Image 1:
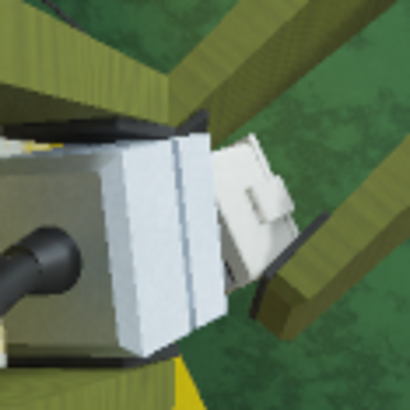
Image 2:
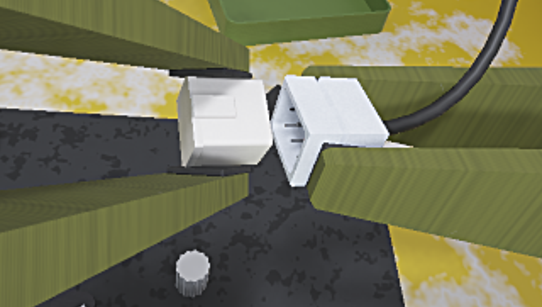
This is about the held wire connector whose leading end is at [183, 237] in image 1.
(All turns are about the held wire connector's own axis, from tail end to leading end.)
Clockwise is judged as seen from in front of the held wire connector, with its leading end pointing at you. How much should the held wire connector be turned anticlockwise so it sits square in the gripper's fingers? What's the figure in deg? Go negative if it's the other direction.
27

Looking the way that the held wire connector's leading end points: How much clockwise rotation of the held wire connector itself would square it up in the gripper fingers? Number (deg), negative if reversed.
27
